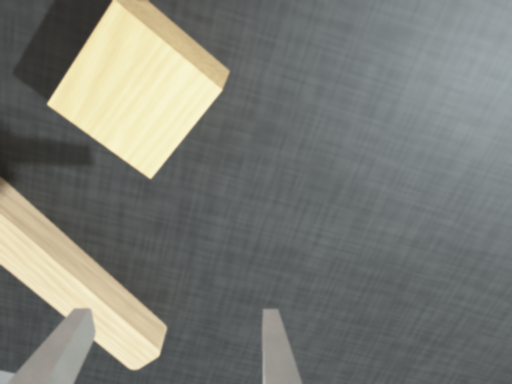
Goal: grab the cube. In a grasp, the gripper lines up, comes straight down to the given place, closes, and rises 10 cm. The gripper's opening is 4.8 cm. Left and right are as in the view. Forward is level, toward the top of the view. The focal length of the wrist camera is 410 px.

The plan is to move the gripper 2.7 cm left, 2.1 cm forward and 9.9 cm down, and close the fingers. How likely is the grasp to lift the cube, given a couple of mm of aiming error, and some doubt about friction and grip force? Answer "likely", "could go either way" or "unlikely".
unlikely

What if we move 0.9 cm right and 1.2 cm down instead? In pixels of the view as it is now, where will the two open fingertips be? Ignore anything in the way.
(135, 294) and (290, 295)

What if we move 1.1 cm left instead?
(55, 319) and (224, 320)

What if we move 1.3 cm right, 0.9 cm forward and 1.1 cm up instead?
(125, 323) and (316, 324)

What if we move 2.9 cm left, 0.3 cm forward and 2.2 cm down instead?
(28, 265) and (173, 265)

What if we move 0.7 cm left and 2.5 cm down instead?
(99, 269) and (241, 269)

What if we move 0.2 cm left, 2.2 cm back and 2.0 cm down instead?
(120, 328) and (256, 329)
